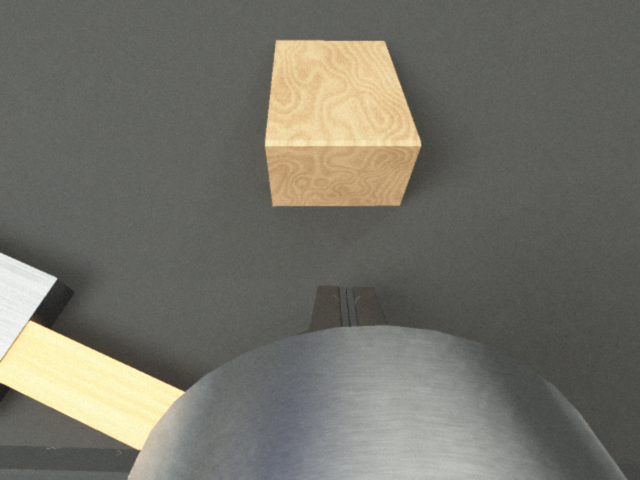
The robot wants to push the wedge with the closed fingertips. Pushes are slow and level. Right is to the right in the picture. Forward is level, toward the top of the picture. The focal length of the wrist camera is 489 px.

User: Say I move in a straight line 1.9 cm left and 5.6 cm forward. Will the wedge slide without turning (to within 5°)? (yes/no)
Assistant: no

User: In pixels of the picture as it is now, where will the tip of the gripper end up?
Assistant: (286, 150)

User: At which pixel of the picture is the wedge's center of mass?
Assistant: (335, 121)
